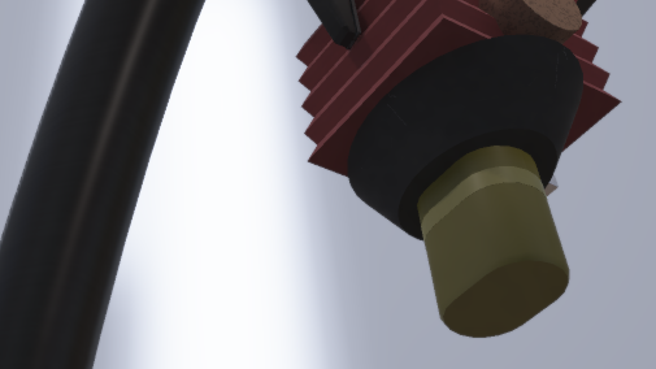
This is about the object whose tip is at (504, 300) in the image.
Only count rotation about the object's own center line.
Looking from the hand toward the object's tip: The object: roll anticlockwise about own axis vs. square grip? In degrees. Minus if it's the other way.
+5.9
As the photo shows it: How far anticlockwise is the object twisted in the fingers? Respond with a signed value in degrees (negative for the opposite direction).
-5.9
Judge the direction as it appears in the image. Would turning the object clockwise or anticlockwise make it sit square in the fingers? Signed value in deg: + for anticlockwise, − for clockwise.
+5.9
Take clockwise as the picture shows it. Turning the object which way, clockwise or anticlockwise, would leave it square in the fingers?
anticlockwise
